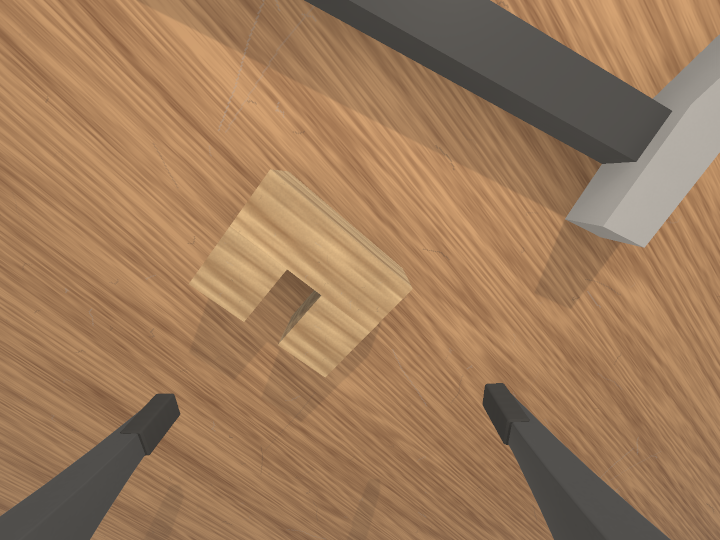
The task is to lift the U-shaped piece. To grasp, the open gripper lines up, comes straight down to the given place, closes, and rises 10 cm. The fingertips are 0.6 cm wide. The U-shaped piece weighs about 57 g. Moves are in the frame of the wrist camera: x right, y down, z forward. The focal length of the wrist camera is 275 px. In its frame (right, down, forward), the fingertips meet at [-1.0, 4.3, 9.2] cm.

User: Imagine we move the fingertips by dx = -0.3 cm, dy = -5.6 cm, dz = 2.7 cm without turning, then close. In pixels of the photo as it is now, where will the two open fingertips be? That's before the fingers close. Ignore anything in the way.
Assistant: [211, 243] and [447, 235]

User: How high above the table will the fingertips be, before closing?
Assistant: 1.4 cm

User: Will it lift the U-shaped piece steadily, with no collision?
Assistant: No.

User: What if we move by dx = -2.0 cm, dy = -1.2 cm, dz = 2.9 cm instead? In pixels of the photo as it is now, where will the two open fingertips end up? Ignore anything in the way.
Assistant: [175, 344] and [407, 337]
